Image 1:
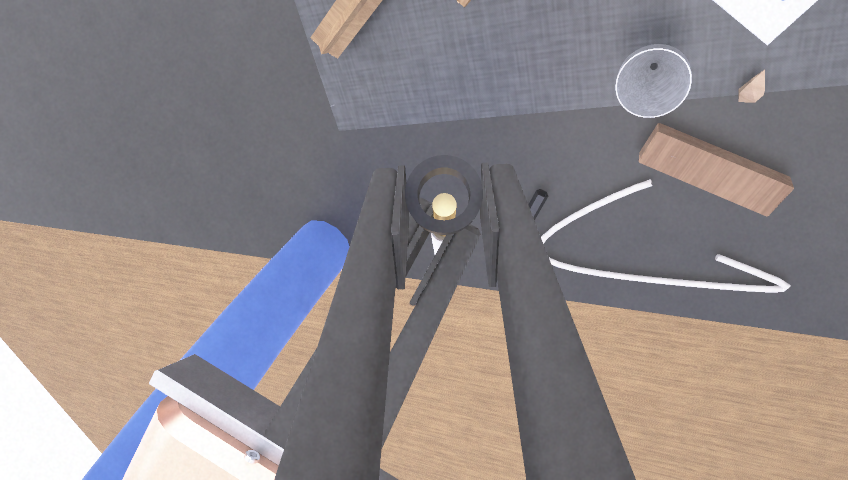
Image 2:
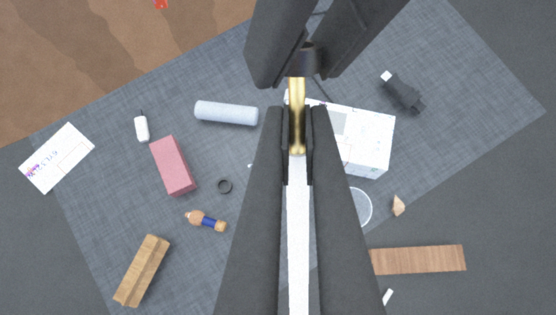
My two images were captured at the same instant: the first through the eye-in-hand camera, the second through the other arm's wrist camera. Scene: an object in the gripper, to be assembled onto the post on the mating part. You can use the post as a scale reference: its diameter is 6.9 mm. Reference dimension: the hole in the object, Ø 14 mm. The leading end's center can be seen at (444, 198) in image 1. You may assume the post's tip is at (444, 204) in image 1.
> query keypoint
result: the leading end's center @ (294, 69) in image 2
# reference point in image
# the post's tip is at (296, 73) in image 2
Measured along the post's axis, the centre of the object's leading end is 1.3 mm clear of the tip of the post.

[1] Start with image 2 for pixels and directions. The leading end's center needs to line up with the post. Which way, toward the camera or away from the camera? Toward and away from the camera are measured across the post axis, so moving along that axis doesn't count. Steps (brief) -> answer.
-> Image 2: leading end at (294, 69), post at (296, 73)
Image 1: leading end at (444, 198), post at (444, 204)
Let g be the gap along the axis, d the offset away from image 2's camera, and s the offset to the right in image 2
s ≈ -0.8 mm
In image 2 it looks 1.5 mm out along the axis: 0.98 g + 0.19 d = 1.5
In image 1 it looks 1.8 mm out along the axis: 0.23 g + 0.84 d - 0.5 s = 1.8
Solving: g = 1.3 mm, d = 1.3 mm
Final answer: toward
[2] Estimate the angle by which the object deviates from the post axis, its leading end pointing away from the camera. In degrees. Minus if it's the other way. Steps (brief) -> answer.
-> If it were straight, the object would be seen about 80° from end-on
It's seen about 74° from end-on
Its back end leans 80 - 74 = 6° toward the camera, so its leading end points away from the camera
Final answer: 6
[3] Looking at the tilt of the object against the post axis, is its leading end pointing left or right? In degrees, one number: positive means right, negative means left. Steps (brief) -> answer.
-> Leading end at (294, 69)
10 mm back along its center line: (295, 43)
If it were straight, that would be at (294, 42)
The difference has a component of 1.5 px right
At about 2.63 px/mm, that's 1.5 / 2.63 = 0.6 mm
Its back end leans asin(0.6 / 10) = 3° that way, so its leading end points left
Final answer: -3
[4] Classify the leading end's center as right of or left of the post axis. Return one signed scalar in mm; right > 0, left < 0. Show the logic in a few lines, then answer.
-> Leading end at (294, 69), post at (296, 73)
Gap along the axis ≈ 1.3 mm
Pushed straight on, it lands at (294, 72)
Its miss has a component of 2.0 px left
Scale that way ≈ 2.53 px/mm
Offset = 2.0 / 2.53 = 0.8 mm
Final answer: -0.8
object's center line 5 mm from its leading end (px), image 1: (443, 196)
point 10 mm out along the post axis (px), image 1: (444, 196)
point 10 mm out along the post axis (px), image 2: (296, 46)
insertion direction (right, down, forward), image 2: [0.03, 0.90, 0.44]
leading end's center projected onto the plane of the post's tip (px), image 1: (444, 199)
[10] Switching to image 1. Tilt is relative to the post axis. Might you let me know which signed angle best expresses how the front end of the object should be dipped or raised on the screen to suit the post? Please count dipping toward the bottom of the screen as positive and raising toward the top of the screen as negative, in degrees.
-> +7°
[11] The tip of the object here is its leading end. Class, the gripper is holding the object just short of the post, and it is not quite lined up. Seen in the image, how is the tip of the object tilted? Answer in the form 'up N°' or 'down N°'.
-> up 7°
